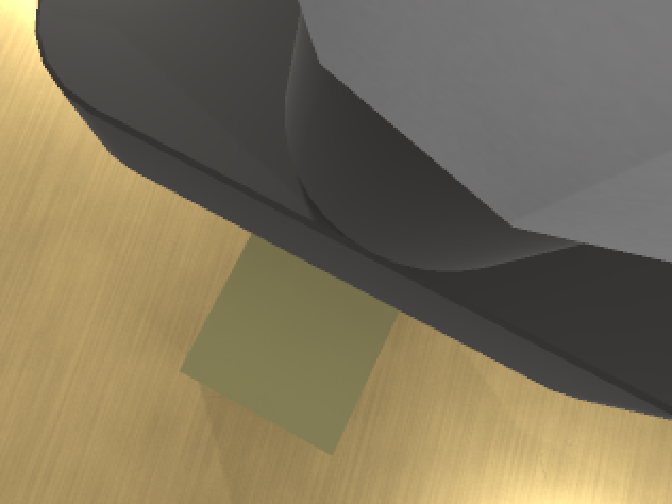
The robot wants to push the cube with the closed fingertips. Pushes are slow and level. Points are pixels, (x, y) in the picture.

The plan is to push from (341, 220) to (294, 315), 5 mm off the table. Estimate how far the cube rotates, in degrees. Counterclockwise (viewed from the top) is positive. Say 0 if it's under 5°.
0
